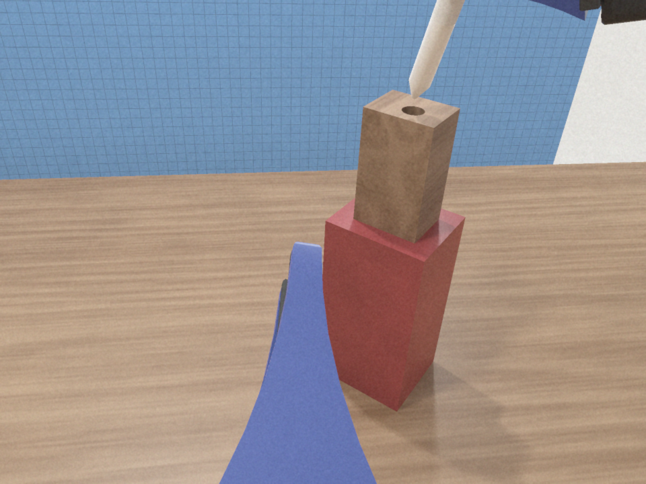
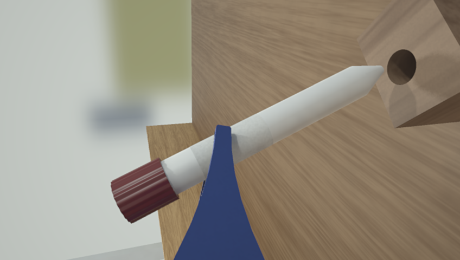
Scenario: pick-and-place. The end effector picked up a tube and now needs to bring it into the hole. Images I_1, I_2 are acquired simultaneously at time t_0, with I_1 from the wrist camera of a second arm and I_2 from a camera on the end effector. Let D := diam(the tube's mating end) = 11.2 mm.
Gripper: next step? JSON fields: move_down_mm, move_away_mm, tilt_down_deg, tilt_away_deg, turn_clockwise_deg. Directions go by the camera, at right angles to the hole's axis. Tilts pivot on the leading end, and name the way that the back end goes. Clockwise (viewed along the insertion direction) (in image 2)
{"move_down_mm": -0.5, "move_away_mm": -1.0, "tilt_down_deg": -22, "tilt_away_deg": -2, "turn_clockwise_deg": 0}
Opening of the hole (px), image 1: (413, 110)
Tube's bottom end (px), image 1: (414, 97)
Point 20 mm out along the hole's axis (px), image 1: (418, 73)
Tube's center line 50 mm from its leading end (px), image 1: (446, 12)
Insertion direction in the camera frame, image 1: [-0.04, 0.81, 0.58]
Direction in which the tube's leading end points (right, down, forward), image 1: [-0.15, 0.53, 0.83]
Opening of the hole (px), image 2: (400, 67)
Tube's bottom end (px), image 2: (380, 69)
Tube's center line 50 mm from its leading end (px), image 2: (256, 133)
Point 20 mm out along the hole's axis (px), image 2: (353, 68)
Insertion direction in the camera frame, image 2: [0.95, -0.08, 0.29]
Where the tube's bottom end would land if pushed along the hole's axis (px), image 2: (398, 68)
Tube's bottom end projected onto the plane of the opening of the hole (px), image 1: (412, 111)
